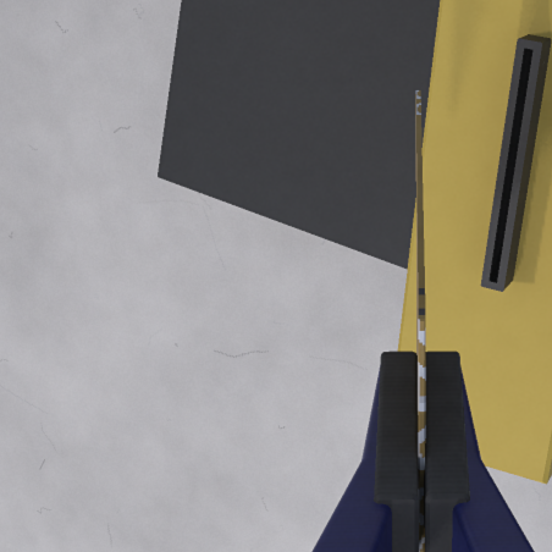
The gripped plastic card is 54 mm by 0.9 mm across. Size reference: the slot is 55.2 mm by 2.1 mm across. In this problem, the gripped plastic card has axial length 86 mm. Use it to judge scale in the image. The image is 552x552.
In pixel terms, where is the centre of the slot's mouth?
[510, 170]
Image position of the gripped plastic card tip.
[418, 217]
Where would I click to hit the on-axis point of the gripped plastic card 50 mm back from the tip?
[419, 349]
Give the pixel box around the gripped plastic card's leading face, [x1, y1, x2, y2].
[416, 96, 420, 325]
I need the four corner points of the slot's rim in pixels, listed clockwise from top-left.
[523, 49], [533, 51], [497, 282], [488, 280]
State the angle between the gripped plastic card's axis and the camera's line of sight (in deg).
25 degrees
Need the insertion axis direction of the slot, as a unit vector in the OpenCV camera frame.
[0.32, -0.30, 0.90]
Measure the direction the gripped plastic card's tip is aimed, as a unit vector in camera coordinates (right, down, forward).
[-0.05, -0.47, 0.88]
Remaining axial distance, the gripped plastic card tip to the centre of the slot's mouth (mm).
32.4 mm
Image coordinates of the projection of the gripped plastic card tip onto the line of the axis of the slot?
[464, 206]
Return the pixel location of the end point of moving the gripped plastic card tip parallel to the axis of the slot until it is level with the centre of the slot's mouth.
[468, 180]
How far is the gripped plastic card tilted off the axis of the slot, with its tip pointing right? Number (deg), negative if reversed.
-21
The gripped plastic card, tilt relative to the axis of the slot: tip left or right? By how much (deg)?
Left, 21 degrees
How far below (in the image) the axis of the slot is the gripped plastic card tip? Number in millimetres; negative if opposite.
3.2
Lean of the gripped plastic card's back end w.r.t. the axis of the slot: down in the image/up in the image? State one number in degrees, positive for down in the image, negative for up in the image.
9
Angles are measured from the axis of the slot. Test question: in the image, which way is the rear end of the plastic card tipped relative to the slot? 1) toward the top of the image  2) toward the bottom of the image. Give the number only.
2
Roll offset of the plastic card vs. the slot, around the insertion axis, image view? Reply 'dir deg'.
ccw 5
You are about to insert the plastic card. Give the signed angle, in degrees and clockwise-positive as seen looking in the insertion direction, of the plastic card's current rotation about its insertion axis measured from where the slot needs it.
-5°
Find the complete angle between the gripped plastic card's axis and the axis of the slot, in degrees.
23 degrees
